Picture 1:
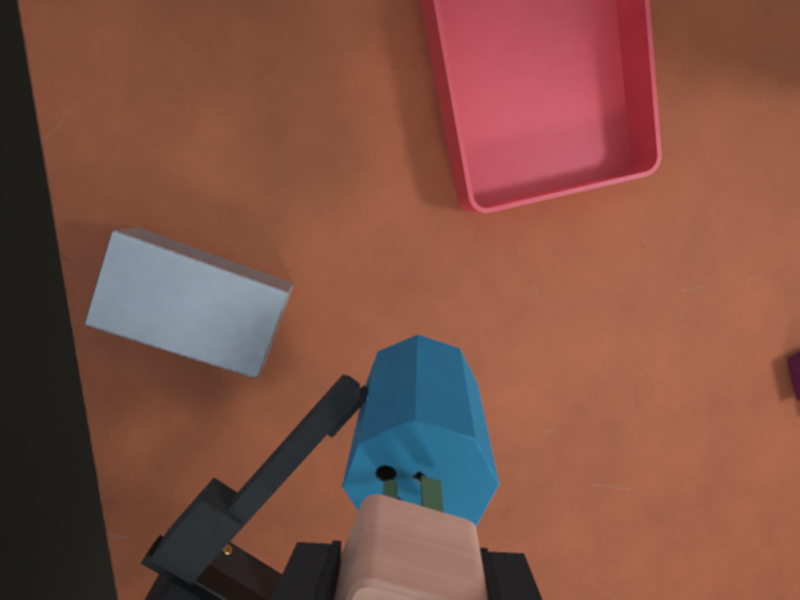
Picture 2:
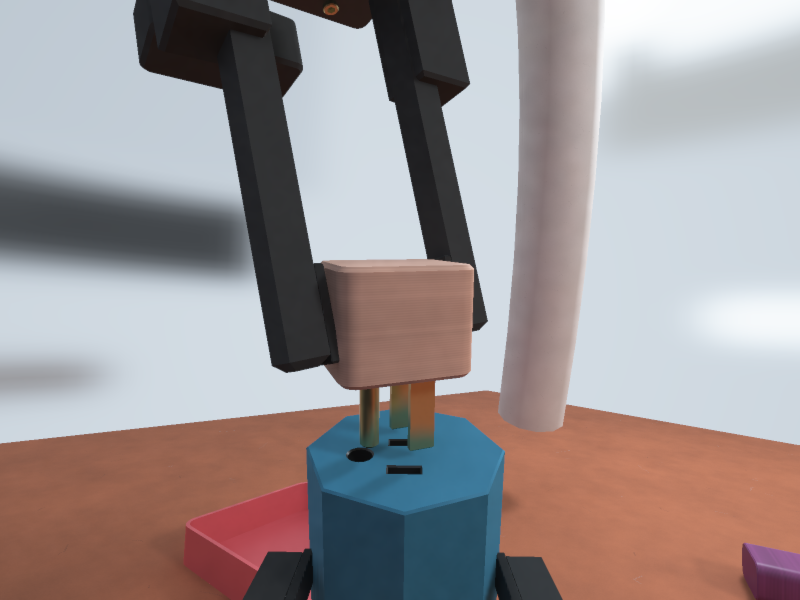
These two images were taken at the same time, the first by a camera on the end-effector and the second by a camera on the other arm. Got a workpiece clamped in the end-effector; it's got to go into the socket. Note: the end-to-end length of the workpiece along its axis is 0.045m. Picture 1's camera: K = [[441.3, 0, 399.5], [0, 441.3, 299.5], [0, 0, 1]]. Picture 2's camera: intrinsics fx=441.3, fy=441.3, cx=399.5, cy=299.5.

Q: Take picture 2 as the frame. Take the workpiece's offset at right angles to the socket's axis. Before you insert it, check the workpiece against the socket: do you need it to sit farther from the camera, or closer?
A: Closer
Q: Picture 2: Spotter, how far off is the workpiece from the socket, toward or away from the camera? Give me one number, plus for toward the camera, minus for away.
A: -2 mm
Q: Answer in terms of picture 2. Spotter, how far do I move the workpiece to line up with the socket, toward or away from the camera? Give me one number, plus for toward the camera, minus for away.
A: +2 mm
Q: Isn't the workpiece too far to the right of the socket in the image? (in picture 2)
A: Yes
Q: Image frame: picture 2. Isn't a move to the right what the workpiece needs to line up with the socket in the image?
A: No
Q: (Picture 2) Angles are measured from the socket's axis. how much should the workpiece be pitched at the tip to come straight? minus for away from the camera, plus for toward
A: -2°
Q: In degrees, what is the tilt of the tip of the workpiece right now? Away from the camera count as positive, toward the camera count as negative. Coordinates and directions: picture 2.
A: -2°
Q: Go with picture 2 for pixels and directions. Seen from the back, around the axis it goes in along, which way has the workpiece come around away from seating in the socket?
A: Counterclockwise
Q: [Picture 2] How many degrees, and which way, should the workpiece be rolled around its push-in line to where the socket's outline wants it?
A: 22° clockwise.
